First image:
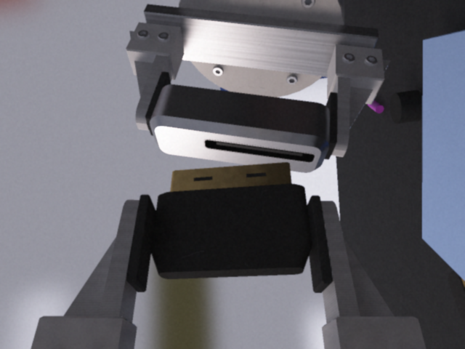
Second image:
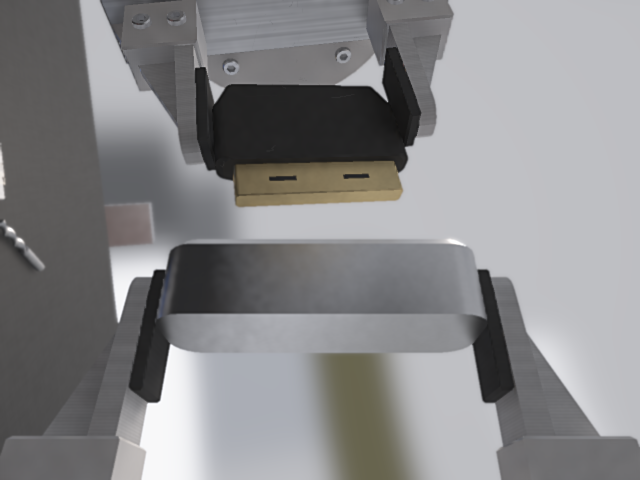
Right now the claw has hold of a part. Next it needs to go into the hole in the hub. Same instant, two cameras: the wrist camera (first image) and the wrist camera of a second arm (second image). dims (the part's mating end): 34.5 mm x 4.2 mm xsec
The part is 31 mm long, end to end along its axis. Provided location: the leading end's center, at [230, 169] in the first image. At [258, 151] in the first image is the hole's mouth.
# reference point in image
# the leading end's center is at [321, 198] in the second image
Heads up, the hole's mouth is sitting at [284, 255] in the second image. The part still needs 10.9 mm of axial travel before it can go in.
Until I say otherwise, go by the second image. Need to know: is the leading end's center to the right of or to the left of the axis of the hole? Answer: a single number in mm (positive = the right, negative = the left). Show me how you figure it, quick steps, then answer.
Leading end at [321, 198], hole at [284, 255]
Gap along the axis ≈ 10.9 mm
Pushed straight in, it lands at [321, 244]
Its miss has a component of 36.8 px to the right
Scale that way ≈ 5.18 px/mm
Offset = 36.8 / 5.18 = 7.1 mm
Final answer: +7.1
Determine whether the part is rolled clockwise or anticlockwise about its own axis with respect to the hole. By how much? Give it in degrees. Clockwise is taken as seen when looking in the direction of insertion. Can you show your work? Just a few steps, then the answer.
Across its leading end, its midline runs from [235, 202] to [402, 195]
Matched to the hole, that would run from [236, 209] to [404, 187]
So it's rolled about 8° anticlockwise
Final answer: anticlockwise, 8 degrees
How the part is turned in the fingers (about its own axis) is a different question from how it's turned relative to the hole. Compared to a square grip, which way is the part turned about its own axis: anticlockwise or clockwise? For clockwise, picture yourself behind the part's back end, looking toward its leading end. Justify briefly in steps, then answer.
Across its leading end, its midline runs from [235, 202] to [402, 195]
Square in the fingers, that would run from [236, 209] to [404, 187]
So it's rolled about 8° anticlockwise
Final answer: anticlockwise
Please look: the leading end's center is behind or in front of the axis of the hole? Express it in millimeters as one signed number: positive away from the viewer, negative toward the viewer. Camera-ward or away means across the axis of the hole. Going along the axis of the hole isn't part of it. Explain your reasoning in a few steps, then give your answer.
The second image: leading end at [321, 198], hole at [284, 255]
The first image: leading end at [230, 169], hole at [258, 151]
Let g be the gap along the axis, d the offset away from the second image's camera, and s the offset to the right in the second image
s ≈ 7.1 mm
In the second image it looks 11.8 mm out along the axis: 0.86 g - 0.5 d + 0.02 s = 11.8
In the first image it looks 6.6 mm out along the axis: 0.81 g + 0.58 d + 0.04 s = 6.6
Solving: g = 11.0 mm, d = -4.4 mm
Final answer: -4.4
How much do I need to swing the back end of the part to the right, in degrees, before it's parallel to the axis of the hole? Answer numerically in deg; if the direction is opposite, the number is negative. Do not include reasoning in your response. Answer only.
+9
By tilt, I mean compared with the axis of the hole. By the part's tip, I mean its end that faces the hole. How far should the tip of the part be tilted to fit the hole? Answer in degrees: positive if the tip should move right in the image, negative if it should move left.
-9°
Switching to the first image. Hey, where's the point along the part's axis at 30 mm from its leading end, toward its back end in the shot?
[229, 271]
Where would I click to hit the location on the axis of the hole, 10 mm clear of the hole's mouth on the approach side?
[254, 177]
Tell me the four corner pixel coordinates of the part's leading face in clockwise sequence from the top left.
[171, 170], [289, 161], [289, 169], [175, 177]
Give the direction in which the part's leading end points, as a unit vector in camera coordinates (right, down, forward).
[0.00, -0.85, 0.52]
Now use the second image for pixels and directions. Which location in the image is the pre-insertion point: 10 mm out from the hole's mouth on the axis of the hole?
[286, 213]
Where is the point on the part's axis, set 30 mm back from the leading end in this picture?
[301, 97]
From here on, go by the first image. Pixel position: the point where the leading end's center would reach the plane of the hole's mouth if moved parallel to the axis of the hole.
[236, 140]
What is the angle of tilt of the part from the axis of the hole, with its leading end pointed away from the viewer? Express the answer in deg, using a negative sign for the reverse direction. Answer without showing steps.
+1
